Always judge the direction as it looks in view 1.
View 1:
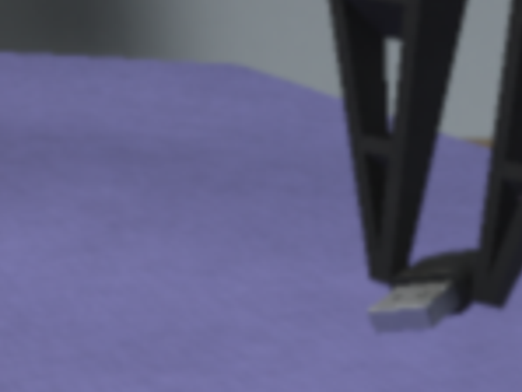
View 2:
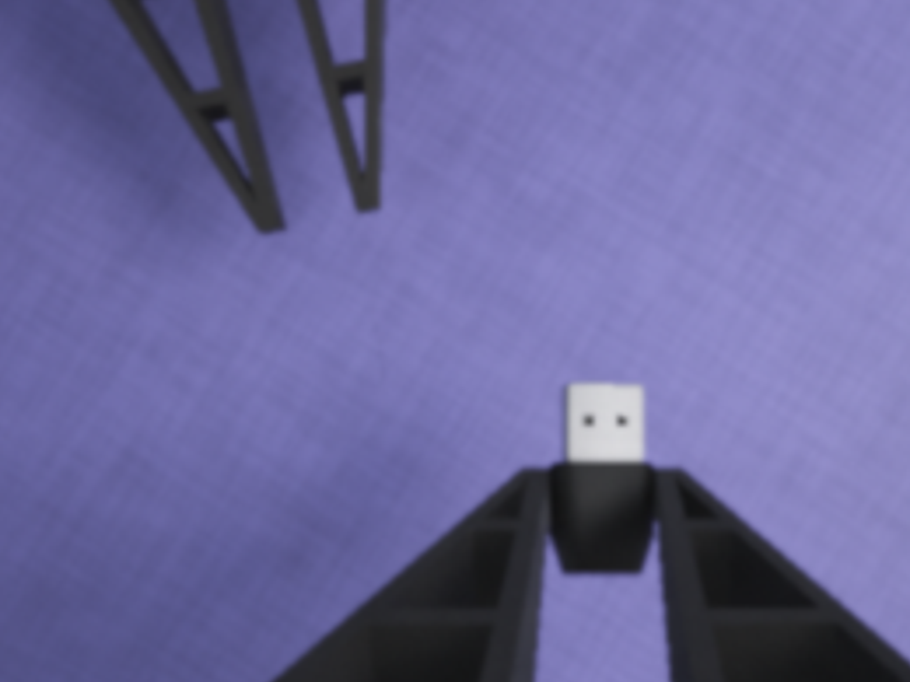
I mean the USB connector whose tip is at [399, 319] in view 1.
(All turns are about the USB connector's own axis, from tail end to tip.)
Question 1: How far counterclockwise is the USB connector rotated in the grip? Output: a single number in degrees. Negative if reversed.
16
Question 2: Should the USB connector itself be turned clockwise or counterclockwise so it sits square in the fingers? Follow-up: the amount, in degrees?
Clockwise, 16°
